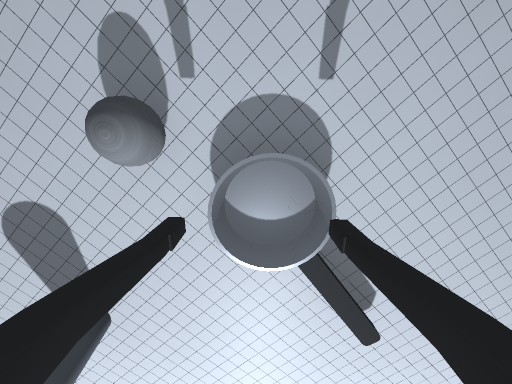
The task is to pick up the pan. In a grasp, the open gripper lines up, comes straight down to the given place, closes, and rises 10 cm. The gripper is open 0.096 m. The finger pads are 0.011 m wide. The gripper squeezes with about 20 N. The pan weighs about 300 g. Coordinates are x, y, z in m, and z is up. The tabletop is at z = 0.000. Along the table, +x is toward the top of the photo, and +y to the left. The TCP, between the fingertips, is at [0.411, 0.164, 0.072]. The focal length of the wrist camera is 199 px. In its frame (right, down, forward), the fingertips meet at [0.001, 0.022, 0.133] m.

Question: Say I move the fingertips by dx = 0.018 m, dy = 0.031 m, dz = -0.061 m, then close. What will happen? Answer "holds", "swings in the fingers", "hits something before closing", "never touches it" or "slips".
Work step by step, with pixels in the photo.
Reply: Open fingertips: [173, 177] and [275, 178]
Their height above the table: 0.011 m
Way in: clear.
The fingers overlap it by 0.021 m from their tips.
Width at the pads: 0.016 m
Once gripped, the pads press on it about 30° from head-on.
Weight: about 300 g
Center of mass: [279, 220], 0.067 m horizontally from the middle of where it's gripped
That's more twist than the pads can resist.
Answer: swings in the fingers

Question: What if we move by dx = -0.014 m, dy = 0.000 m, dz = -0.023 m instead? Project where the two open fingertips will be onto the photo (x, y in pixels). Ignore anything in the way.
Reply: [197, 227] and [317, 229]

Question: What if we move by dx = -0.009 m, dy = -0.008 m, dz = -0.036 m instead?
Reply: [210, 215] and [323, 216]

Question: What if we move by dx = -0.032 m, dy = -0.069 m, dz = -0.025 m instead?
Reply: [282, 245] and [397, 247]
